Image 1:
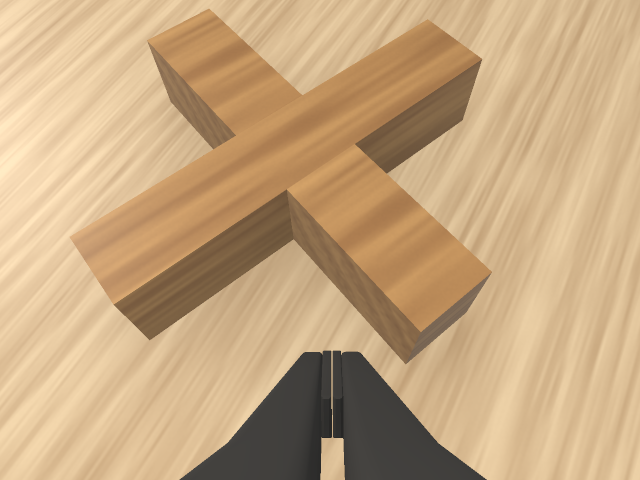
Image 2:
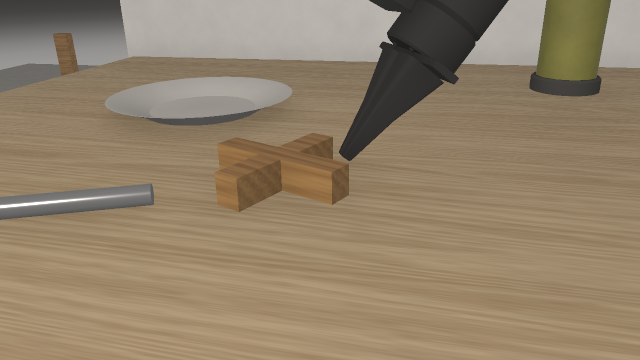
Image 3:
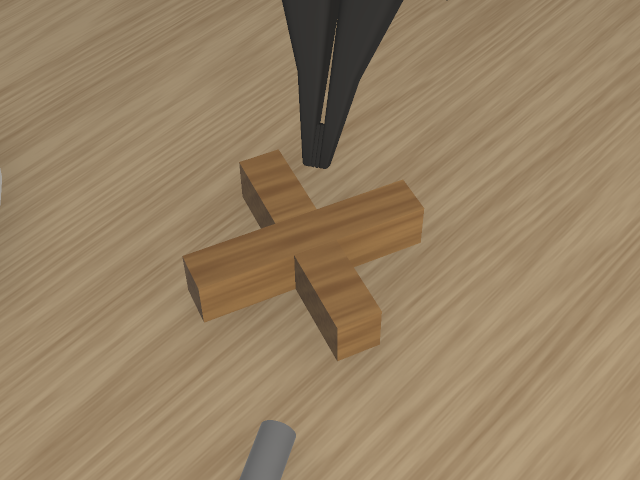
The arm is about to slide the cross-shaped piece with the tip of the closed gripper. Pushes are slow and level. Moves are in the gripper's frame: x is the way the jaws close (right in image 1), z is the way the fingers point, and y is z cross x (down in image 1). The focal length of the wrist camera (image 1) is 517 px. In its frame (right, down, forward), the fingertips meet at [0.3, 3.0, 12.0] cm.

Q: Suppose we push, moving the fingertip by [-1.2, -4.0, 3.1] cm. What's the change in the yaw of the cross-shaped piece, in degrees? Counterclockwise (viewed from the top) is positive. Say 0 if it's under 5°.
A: 0
